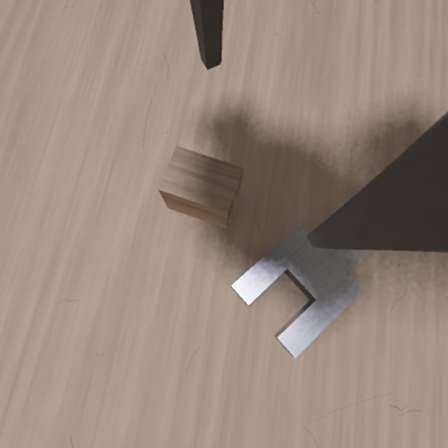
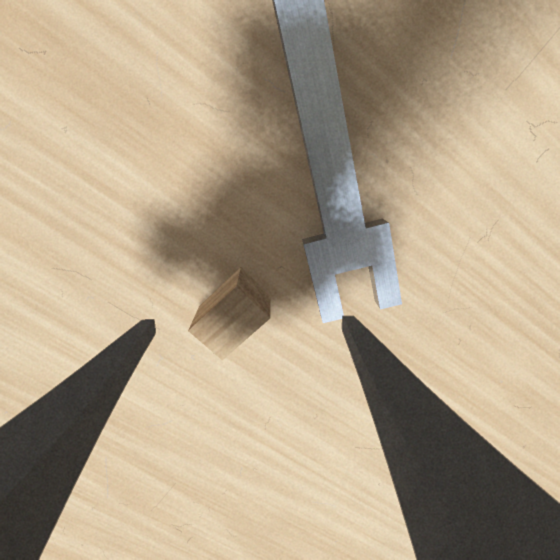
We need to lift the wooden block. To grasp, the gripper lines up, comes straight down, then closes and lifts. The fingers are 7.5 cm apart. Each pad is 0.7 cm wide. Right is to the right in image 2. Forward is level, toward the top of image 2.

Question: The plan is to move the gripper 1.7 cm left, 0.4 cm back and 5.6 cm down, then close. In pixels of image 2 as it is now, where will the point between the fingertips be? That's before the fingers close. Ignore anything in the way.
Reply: (224, 284)

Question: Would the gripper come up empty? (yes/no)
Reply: yes

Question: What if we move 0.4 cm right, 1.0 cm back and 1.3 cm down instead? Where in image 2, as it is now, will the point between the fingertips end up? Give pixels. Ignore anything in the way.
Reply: (259, 329)
